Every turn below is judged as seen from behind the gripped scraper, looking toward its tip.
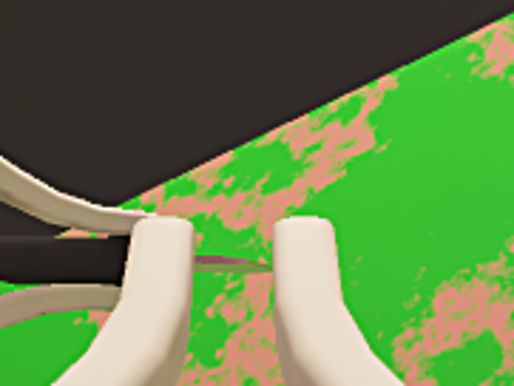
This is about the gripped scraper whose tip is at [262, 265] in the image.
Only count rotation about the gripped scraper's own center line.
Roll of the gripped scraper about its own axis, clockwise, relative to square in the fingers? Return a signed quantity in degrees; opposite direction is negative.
-5
